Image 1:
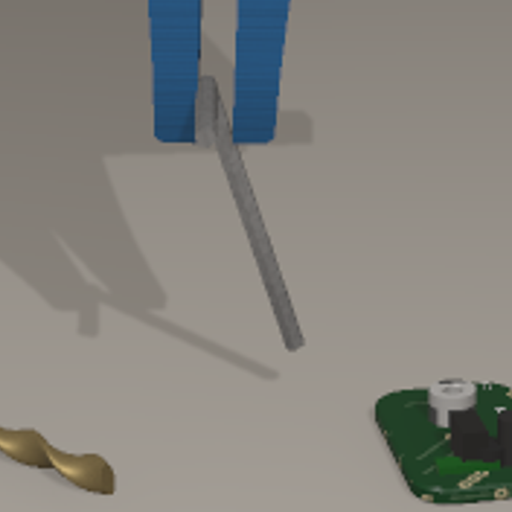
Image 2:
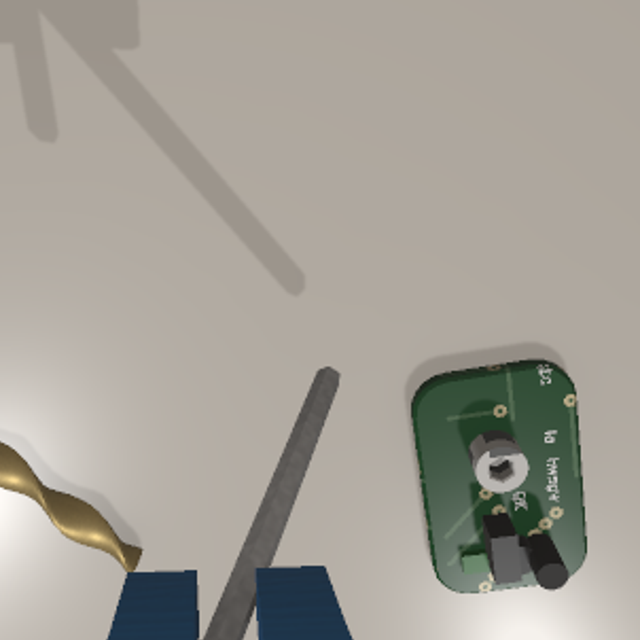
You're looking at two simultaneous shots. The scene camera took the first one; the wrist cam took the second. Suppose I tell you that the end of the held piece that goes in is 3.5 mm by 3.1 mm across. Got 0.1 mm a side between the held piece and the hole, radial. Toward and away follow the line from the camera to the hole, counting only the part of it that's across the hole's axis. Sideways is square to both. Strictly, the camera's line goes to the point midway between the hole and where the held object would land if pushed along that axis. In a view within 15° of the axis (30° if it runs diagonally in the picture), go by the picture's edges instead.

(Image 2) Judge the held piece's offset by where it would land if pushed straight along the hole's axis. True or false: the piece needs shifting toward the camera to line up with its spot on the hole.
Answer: False
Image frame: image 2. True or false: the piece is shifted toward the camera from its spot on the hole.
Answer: True
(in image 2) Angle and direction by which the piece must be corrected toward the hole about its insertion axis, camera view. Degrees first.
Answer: 9° counterclockwise
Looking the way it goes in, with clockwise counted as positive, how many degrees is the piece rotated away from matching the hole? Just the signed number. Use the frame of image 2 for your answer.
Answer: +9
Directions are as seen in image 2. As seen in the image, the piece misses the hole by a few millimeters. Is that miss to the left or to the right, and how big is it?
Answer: To the left, 19 mm
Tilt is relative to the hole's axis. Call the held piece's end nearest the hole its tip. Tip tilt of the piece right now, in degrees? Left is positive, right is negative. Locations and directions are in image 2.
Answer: -17°
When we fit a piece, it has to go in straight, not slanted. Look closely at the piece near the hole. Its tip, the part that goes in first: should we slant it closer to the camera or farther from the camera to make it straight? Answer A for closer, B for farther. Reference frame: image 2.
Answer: B
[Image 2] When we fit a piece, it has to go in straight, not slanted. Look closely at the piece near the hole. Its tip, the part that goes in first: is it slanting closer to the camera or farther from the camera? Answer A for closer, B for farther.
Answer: A
